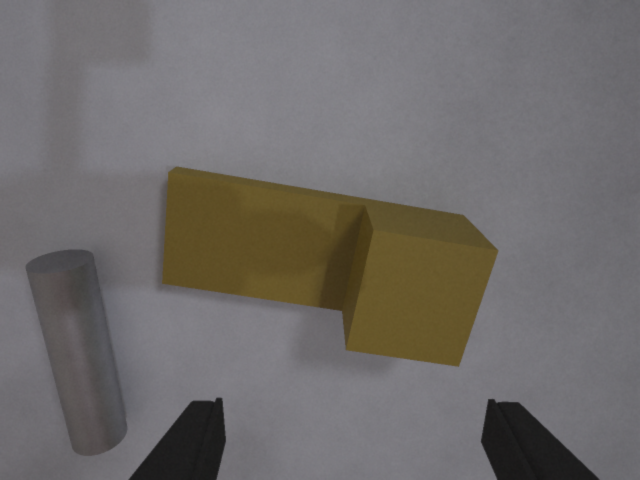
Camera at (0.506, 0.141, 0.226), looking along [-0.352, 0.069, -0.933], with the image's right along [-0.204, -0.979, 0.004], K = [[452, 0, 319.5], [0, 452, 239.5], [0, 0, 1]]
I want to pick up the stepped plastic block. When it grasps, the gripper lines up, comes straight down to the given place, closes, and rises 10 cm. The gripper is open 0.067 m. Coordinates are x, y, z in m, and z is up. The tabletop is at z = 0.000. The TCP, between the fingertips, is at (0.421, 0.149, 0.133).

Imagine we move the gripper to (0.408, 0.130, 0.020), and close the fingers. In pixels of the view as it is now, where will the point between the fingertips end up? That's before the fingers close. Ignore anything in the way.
(380, 268)

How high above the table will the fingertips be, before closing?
0.020 m

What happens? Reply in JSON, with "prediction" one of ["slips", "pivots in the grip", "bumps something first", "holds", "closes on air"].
{"prediction": "bumps something first"}

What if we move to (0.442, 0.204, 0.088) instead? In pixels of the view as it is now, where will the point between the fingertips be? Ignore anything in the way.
(177, 302)

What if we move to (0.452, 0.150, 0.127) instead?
(327, 303)

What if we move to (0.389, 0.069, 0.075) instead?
(560, 340)

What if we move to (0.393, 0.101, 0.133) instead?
(547, 469)

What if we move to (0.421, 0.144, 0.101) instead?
(361, 344)

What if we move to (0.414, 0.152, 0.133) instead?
(350, 442)

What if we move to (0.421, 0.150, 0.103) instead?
(346, 350)

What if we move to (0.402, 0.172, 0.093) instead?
(293, 390)
